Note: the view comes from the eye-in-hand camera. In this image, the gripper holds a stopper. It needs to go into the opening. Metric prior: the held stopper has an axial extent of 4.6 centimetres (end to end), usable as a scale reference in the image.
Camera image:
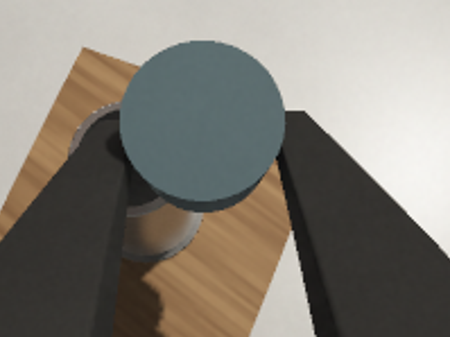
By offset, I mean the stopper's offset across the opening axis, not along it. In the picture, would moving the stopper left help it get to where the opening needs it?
Yes

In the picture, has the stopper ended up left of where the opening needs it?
No

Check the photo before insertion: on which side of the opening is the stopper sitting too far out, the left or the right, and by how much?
The right, 17 mm

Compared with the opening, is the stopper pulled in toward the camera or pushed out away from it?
Pulled in

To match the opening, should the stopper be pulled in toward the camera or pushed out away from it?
Pushed out

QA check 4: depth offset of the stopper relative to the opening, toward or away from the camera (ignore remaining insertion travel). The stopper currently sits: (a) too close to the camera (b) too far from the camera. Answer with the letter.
a

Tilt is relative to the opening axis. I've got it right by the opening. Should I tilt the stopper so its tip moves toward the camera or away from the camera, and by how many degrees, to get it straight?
Tip toward the camera, 8°

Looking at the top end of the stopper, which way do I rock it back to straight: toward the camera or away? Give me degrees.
Away from the camera, 8°
